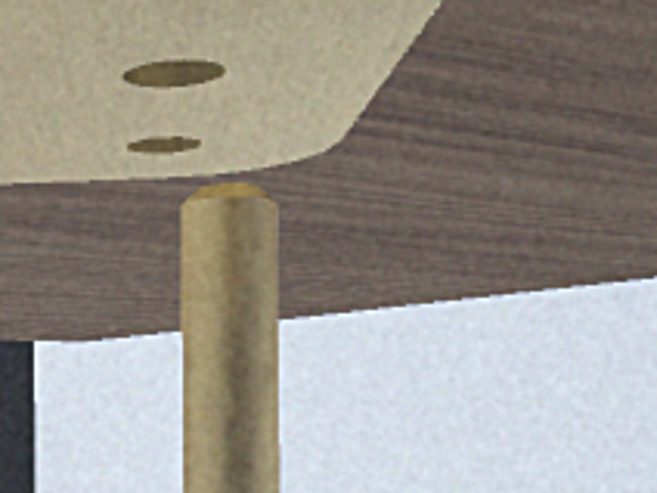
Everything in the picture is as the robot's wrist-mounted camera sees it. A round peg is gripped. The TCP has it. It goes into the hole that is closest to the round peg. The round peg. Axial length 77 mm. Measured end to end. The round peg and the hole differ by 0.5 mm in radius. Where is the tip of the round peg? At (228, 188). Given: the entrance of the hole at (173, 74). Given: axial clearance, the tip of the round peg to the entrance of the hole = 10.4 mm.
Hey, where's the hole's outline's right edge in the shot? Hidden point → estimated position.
(226, 70)
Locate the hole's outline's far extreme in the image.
(174, 87)
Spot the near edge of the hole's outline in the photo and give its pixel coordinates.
(172, 60)
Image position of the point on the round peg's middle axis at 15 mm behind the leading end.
(229, 366)
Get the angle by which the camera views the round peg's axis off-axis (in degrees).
80
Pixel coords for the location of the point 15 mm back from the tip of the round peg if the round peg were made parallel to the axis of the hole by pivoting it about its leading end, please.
(232, 366)
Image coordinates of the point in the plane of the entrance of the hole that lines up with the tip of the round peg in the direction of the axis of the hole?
(225, 67)
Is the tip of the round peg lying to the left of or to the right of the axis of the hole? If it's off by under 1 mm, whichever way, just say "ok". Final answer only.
Right
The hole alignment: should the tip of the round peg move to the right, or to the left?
Left
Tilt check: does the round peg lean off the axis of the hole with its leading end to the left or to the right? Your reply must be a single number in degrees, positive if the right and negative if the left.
1
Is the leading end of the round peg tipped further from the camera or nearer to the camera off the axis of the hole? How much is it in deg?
0°
